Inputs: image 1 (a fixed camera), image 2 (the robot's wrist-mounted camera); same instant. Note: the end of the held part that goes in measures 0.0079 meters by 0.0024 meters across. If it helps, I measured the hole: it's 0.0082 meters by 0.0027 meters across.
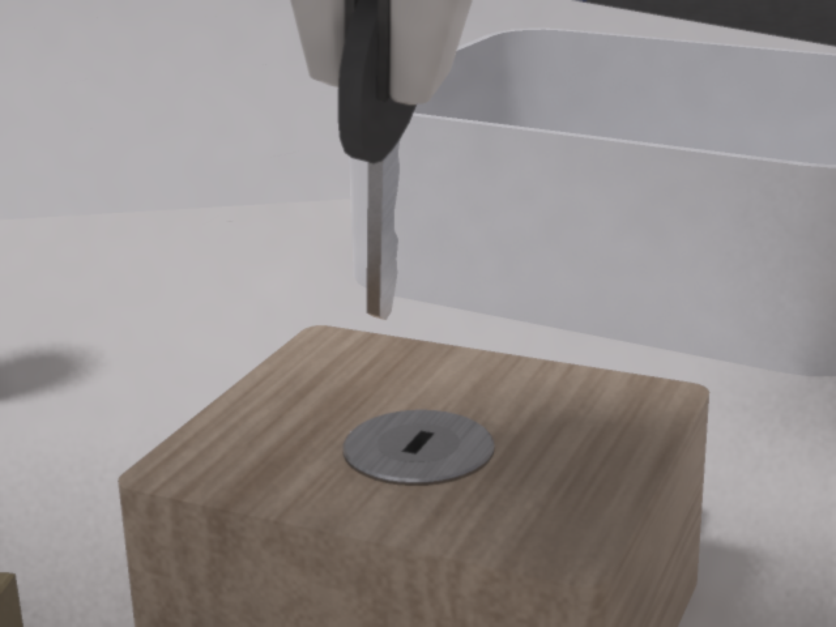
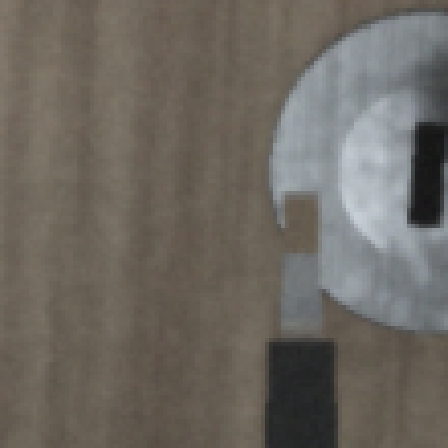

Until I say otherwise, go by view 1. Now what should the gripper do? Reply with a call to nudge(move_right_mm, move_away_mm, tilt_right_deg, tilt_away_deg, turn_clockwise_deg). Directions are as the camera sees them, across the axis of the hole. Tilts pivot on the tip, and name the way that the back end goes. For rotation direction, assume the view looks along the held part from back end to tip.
nudge(5.4, -3.4, -3, 19, 2)
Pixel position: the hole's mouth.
[418, 442]
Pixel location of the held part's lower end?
[382, 314]
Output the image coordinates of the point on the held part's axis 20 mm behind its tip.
[384, 217]
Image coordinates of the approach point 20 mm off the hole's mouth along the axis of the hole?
[415, 333]
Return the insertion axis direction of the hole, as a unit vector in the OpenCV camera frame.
[0.02, 0.92, 0.39]
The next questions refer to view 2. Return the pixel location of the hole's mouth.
[428, 175]
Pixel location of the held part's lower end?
[301, 206]
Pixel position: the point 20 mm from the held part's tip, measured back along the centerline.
[301, 351]
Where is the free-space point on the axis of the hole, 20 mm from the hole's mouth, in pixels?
[396, 221]
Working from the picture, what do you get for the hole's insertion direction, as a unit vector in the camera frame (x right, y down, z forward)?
[0.16, -0.23, 0.96]
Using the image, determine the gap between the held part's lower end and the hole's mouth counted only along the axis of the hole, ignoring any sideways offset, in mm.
22
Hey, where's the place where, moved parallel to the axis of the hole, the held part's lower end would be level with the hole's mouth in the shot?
[347, 158]
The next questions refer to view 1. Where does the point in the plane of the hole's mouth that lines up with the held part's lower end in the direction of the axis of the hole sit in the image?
[385, 434]
